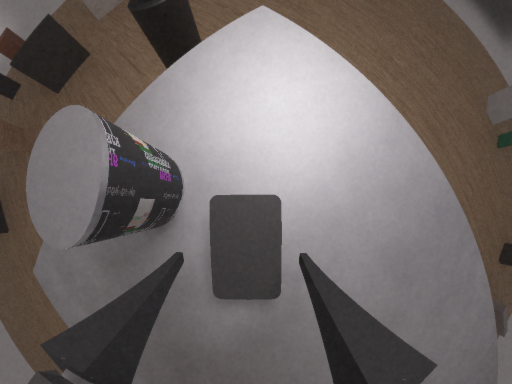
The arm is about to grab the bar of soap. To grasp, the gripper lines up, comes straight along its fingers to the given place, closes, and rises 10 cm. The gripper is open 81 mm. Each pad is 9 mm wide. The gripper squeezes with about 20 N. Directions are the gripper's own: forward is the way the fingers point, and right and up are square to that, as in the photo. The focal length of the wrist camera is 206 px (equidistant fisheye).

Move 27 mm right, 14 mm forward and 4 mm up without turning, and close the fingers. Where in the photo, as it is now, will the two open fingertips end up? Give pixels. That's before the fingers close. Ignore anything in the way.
[223, 244] and [330, 241]

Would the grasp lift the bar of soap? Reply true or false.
false

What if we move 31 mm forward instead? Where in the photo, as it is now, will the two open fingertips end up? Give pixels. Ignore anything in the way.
[194, 238] and [291, 238]

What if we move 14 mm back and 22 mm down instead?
[182, 292] and [300, 294]

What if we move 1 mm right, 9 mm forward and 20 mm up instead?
[185, 226] and [299, 226]

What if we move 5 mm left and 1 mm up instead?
[176, 254] and [292, 256]

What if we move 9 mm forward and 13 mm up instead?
[184, 234] and [297, 234]

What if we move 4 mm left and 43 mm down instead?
[186, 301] and [288, 303]

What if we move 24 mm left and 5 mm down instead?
[154, 259] and [263, 264]
